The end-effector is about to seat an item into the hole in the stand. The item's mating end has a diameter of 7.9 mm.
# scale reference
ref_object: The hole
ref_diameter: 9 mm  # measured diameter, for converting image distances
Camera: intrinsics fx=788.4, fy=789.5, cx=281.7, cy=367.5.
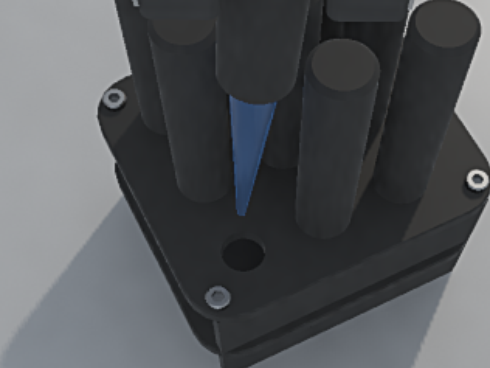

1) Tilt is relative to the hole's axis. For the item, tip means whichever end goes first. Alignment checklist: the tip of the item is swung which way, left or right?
left
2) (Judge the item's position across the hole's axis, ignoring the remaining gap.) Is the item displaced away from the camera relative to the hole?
Yes
